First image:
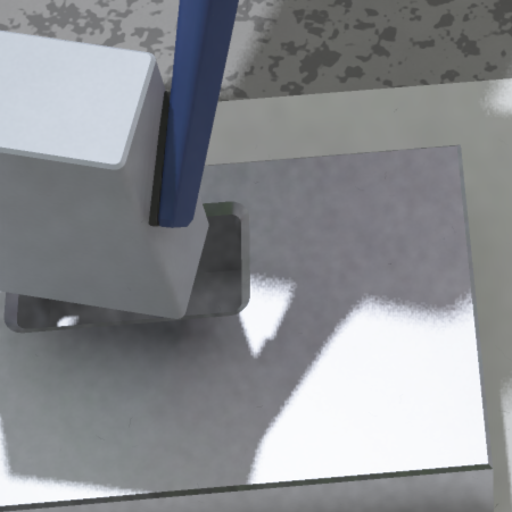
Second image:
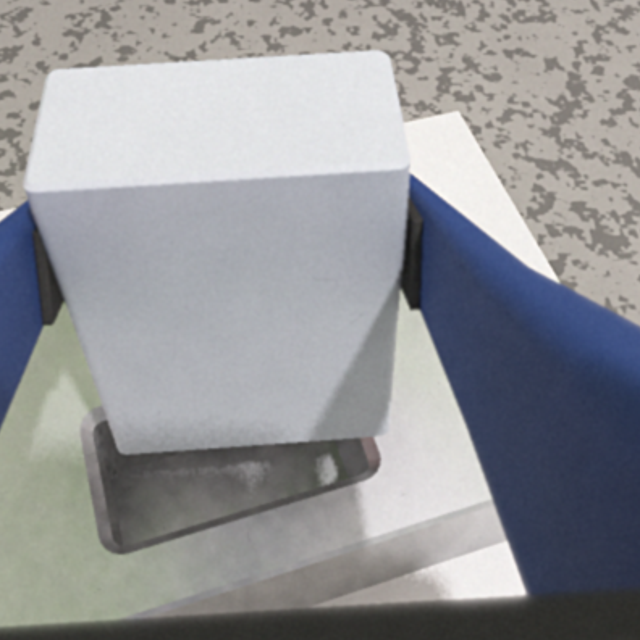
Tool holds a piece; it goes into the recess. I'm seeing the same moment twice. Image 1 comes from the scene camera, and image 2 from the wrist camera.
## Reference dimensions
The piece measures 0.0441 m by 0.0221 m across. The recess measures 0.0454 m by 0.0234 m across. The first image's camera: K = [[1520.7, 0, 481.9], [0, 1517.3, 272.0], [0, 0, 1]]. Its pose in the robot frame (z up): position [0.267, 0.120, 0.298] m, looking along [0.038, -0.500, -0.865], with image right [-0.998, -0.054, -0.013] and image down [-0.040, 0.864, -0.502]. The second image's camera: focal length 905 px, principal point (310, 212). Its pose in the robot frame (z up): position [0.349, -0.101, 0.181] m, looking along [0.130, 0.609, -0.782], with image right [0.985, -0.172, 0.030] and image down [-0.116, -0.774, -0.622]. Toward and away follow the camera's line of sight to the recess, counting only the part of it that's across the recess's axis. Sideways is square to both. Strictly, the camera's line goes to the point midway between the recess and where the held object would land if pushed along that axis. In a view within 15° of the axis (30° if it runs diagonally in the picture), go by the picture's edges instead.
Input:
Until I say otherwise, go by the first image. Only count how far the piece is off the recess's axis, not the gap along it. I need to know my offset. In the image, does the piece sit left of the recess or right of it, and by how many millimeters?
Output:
Left of it, 6.3 mm
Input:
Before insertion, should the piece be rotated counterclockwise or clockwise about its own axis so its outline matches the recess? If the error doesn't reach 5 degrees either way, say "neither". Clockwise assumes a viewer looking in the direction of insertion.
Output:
Counterclockwise
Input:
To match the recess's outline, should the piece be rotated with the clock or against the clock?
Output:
against
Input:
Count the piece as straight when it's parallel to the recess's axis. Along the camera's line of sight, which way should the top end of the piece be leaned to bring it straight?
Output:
Away from the camera
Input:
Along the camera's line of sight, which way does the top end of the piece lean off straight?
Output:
Toward the camera
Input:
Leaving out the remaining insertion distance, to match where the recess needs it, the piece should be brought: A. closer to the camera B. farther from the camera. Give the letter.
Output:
B
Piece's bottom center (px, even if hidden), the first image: (88, 253)
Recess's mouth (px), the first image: (128, 265)
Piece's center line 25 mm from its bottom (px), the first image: (58, 194)
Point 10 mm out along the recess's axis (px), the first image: (118, 240)
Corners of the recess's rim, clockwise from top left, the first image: (20, 226), (239, 208), (240, 306), (13, 325)
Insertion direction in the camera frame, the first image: [0.01, 0.50, 0.87]
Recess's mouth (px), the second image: (229, 442)
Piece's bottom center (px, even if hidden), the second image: (253, 388)
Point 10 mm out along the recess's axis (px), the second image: (227, 417)
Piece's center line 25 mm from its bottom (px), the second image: (241, 297)
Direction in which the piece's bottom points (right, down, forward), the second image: [0.02, 0.69, 0.73]
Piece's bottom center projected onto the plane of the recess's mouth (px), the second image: (254, 417)
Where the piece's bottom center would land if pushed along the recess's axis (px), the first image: (101, 281)
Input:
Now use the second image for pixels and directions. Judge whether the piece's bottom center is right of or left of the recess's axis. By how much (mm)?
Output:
4.7 mm right
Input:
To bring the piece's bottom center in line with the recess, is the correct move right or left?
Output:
Left
